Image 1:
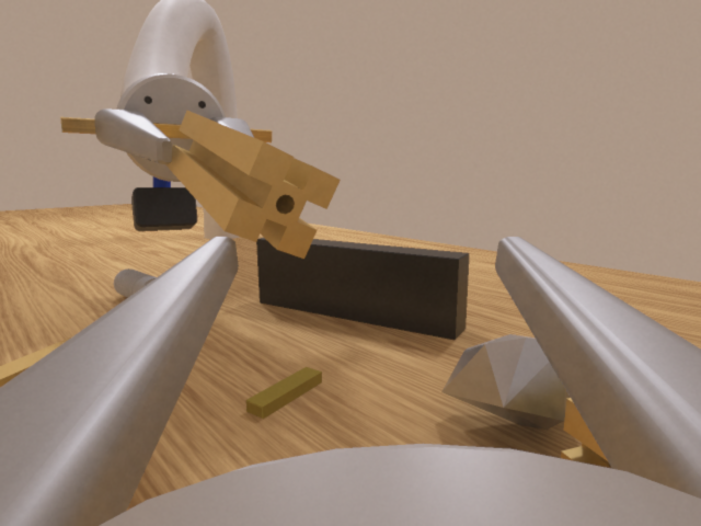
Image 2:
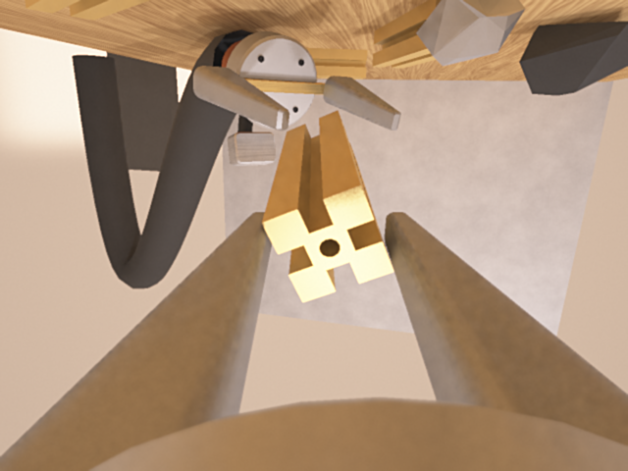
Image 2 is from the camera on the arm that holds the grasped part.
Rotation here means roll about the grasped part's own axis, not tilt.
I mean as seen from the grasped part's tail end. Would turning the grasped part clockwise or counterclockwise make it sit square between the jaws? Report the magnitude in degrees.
Clockwise, 22.3°
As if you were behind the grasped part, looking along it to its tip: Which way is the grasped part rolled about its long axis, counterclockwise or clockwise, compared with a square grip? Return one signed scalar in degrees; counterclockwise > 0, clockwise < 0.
22.3
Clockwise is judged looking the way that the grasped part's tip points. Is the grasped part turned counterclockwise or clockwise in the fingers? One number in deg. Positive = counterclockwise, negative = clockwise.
22.3
